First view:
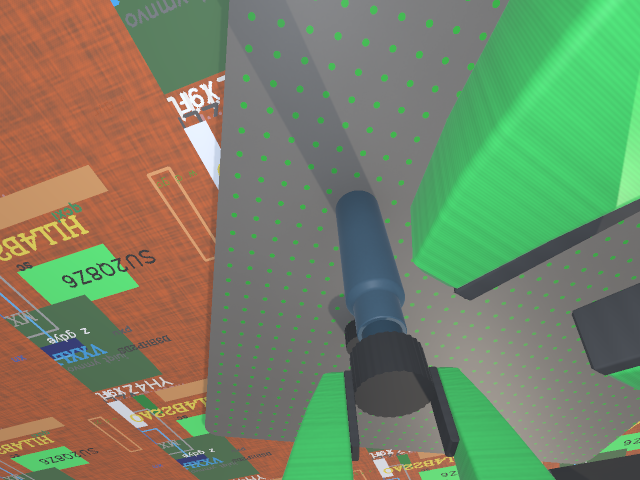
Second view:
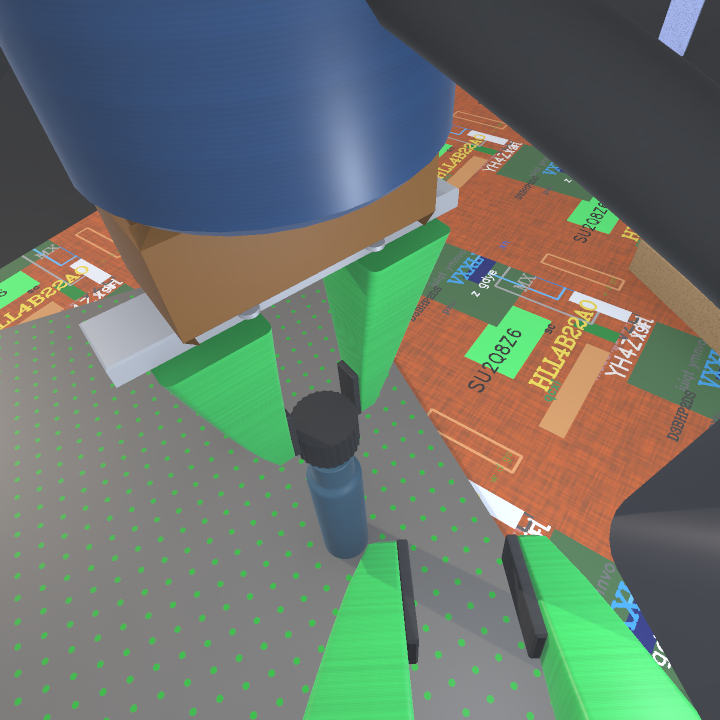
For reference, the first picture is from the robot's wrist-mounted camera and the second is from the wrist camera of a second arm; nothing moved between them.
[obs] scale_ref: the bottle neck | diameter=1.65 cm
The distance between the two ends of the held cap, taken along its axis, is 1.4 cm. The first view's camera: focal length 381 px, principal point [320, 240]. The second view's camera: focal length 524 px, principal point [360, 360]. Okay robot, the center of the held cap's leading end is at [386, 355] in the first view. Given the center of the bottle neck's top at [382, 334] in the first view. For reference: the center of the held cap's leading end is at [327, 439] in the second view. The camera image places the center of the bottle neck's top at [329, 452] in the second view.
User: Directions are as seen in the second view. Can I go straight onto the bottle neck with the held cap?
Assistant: Yes. It's lined up and straight, so push it straight on.
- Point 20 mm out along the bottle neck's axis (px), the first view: [393, 388]
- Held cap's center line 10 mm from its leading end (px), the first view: [391, 384]
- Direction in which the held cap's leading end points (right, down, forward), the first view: [-0.02, -0.58, 0.82]
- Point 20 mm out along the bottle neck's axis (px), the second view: [324, 421]
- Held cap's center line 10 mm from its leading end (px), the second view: [324, 423]
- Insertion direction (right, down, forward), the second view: [0.05, 0.64, 0.77]
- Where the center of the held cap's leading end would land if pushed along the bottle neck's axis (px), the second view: [330, 451]
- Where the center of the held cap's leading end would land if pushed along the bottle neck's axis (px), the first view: [381, 334]
